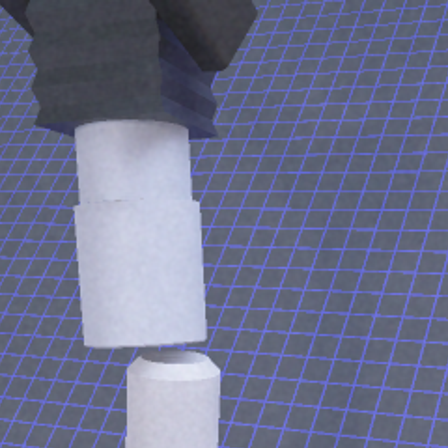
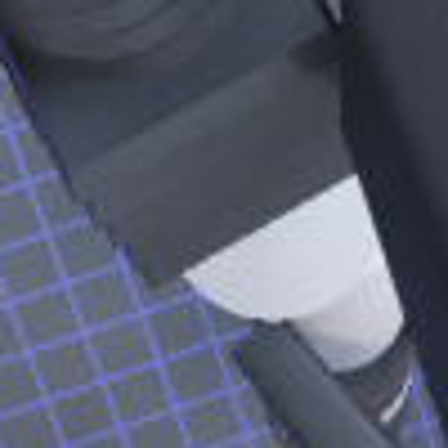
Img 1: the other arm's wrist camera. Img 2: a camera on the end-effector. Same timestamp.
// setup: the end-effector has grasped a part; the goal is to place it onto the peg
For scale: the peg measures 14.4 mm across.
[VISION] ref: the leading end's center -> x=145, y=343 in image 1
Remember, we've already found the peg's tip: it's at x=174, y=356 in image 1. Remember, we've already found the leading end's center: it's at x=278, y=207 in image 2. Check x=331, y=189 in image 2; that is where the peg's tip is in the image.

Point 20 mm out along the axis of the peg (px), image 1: x=177, y=223
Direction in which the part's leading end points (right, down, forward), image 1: [0.04, 0.98, 0.17]
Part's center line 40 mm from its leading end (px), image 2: x=169, y=32
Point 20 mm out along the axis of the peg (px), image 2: x=329, y=116
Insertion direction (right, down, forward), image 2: [0.02, 0.45, 0.89]
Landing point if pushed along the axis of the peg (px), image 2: x=279, y=213
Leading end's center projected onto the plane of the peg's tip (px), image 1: x=145, y=353
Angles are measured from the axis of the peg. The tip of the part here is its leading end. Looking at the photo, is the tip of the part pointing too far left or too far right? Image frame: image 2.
It's pointing too far right.
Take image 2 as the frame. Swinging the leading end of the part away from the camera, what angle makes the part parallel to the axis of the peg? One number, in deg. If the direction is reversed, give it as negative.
2
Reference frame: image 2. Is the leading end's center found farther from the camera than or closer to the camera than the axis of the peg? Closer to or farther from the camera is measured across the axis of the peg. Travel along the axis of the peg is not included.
Closer
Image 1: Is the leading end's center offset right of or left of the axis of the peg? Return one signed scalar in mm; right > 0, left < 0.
-4.4
